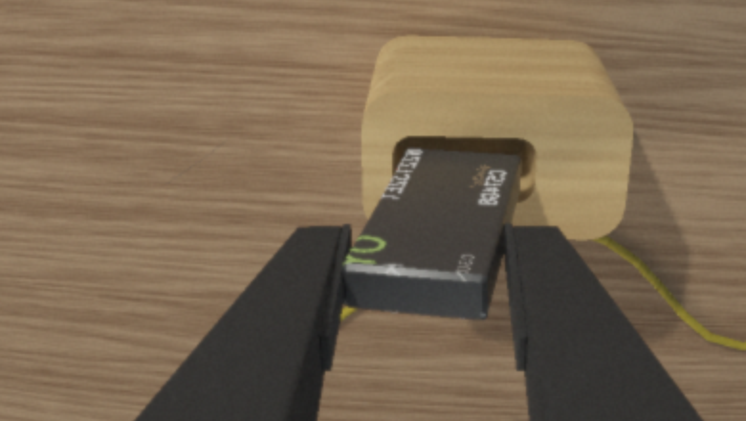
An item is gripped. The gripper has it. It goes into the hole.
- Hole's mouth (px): [464, 170]
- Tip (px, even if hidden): [464, 169]
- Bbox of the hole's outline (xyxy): [392, 135, 538, 203]
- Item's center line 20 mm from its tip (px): [444, 218]
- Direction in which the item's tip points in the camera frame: [0.19, -0.38, 0.91]
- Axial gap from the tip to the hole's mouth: 1.8 mm
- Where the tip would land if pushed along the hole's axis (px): [463, 165]
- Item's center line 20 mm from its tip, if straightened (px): [466, 219]
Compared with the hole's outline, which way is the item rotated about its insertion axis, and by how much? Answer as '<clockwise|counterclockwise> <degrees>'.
counterclockwise 2
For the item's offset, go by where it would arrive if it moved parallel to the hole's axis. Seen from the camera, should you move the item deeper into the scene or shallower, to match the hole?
Deeper
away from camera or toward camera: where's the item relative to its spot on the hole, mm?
toward camera, 0.9 mm
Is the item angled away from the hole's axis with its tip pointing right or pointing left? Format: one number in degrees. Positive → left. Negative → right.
-10
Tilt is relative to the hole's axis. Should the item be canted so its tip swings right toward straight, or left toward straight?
Left
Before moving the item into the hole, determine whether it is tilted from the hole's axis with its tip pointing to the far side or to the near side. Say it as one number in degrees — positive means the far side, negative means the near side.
1
